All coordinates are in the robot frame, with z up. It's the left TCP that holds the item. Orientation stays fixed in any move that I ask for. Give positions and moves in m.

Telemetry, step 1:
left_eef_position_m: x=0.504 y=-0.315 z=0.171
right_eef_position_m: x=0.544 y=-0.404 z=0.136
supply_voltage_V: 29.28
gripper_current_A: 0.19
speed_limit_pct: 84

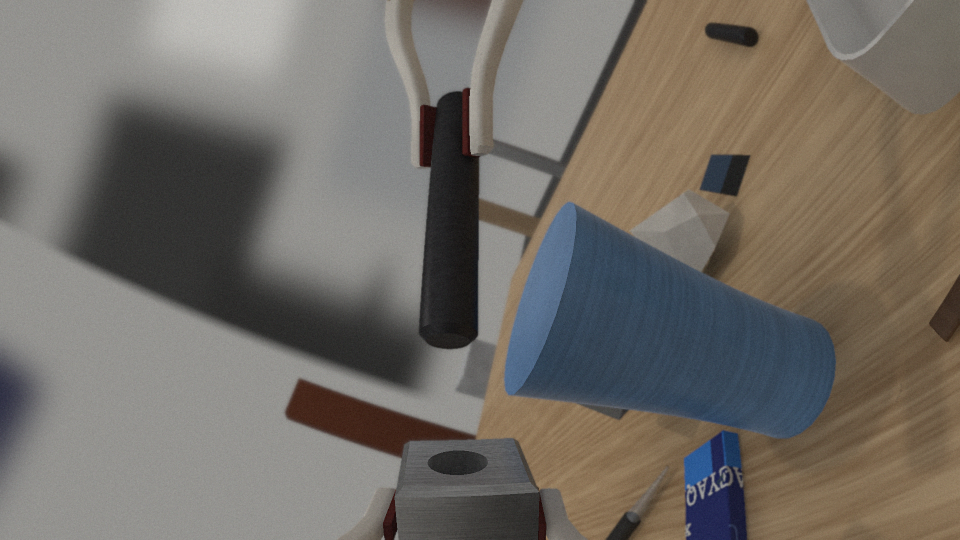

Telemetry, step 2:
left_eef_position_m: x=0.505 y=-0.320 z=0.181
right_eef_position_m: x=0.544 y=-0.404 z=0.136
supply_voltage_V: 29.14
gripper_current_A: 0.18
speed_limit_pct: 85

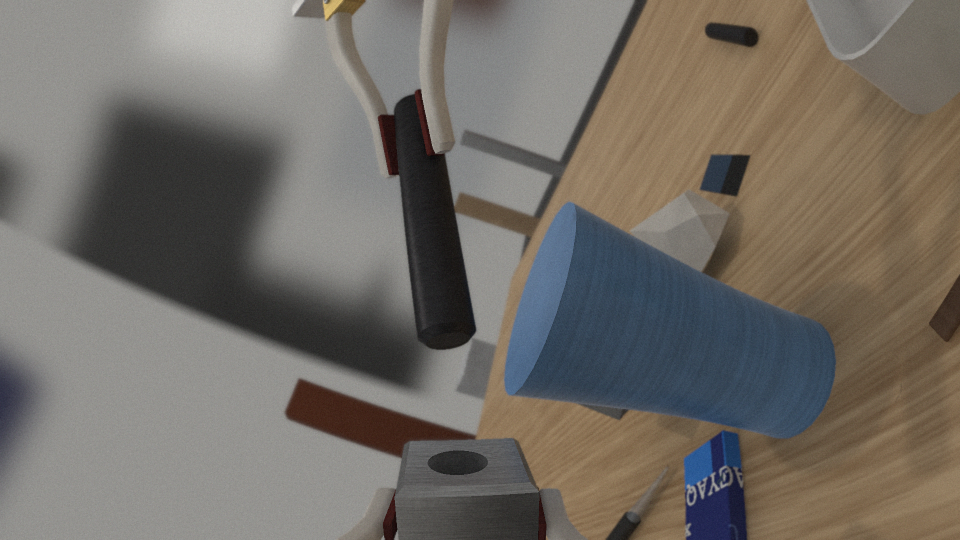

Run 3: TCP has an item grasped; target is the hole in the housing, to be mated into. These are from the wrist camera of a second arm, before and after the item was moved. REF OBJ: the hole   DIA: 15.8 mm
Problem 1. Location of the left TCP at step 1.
x=0.504 y=-0.315 z=0.171
